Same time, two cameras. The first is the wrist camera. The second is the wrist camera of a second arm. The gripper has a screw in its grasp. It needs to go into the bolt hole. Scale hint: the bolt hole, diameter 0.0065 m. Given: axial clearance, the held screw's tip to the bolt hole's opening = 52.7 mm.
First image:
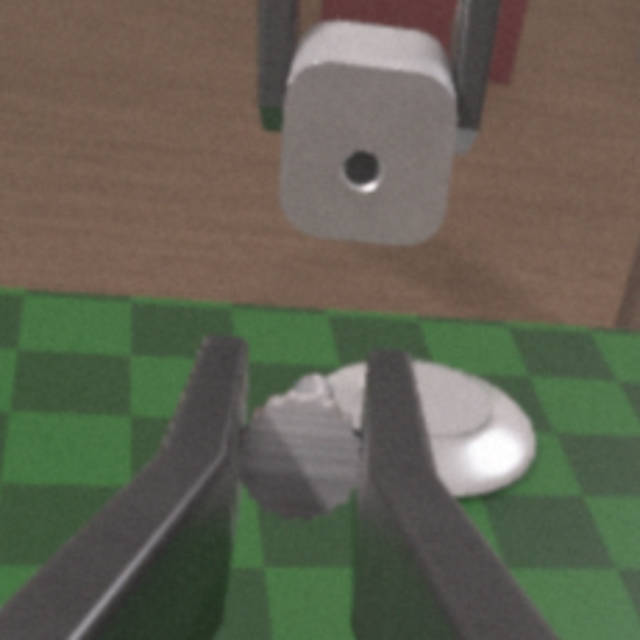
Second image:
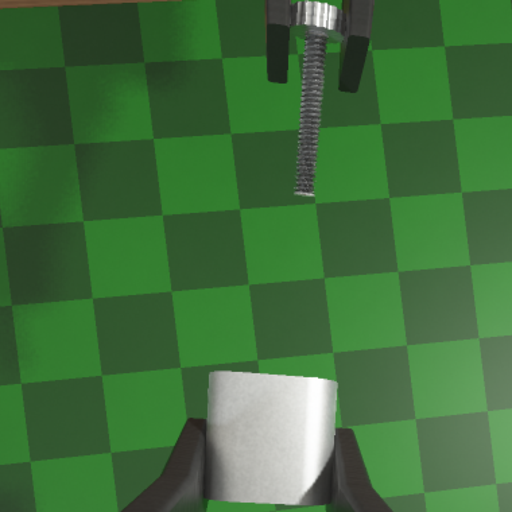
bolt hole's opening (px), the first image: (361, 170)
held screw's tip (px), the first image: (313, 394)
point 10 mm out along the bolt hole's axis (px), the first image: (361, 190)
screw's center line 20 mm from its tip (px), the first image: (307, 421)
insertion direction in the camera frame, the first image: [-0.08, -0.51, 0.85]
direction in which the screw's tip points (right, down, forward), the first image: [-0.10, -0.21, 0.97]
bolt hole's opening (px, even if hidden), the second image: (277, 382)
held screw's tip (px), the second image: (304, 195)
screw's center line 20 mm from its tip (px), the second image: (310, 111)
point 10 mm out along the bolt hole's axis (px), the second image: (279, 342)
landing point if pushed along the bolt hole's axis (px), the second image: (293, 389)
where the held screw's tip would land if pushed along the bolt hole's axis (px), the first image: (328, 252)
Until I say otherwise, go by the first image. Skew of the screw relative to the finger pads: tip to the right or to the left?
right
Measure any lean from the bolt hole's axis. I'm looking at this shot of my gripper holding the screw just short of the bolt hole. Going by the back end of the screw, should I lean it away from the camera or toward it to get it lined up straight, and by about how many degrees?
Away from the camera, 19°
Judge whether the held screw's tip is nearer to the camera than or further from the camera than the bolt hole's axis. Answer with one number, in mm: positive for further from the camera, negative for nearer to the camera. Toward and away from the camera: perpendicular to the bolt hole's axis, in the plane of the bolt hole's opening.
+16
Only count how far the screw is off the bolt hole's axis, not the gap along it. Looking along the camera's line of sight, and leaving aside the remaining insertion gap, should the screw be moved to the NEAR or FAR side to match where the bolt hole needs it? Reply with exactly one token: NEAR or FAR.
NEAR
